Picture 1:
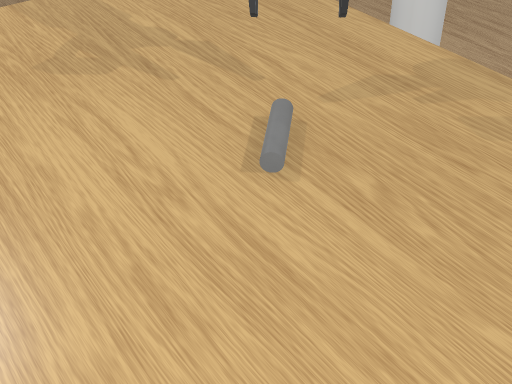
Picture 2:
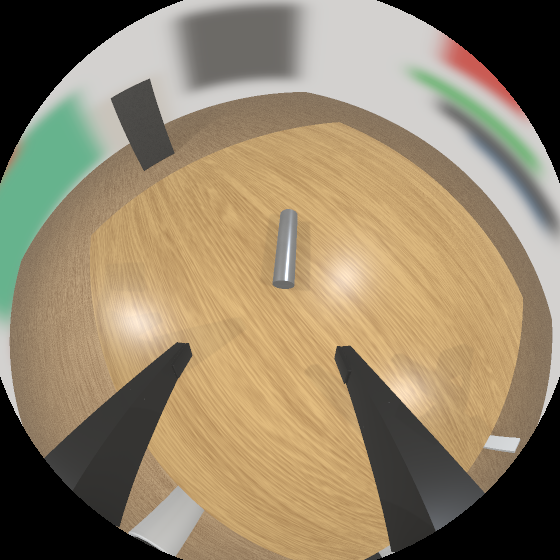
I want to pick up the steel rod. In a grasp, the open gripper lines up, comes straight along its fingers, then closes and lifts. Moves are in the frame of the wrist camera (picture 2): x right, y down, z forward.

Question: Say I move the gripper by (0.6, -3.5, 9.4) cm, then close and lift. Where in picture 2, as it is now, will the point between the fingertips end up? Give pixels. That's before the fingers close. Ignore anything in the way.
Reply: (275, 286)

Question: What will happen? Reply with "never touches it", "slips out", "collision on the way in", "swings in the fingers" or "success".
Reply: slips out

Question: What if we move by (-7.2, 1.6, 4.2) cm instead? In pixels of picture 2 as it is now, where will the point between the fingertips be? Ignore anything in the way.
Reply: (184, 346)

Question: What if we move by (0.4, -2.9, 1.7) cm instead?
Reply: (269, 299)

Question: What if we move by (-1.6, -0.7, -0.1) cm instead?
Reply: (232, 342)

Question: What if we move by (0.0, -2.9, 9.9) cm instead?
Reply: (269, 291)
